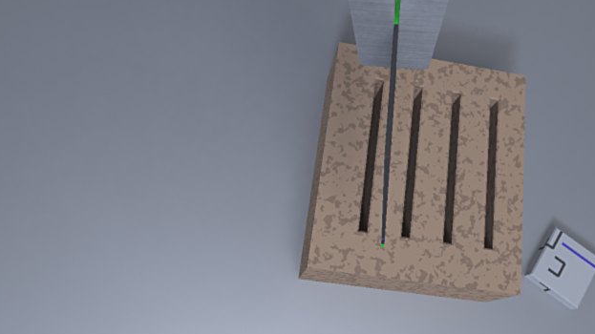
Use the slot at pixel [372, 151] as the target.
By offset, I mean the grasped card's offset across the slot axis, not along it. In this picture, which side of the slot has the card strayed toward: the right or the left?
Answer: It has strayed toward the left.
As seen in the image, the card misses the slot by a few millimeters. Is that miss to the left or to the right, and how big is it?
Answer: To the left, 1.5 mm
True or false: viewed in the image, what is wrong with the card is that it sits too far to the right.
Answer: False
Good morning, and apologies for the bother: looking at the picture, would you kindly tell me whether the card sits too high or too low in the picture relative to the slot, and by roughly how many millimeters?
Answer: Too low, by 11.9 mm
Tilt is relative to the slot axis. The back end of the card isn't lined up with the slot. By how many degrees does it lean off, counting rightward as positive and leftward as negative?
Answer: -10.9°
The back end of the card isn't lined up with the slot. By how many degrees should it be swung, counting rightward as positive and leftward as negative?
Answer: +10.9°
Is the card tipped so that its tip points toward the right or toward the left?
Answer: Its tip points toward the right.
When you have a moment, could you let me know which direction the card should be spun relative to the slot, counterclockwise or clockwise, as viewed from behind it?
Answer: Clockwise
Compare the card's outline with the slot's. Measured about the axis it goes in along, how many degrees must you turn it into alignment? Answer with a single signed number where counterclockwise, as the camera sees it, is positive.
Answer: -1.7 degrees
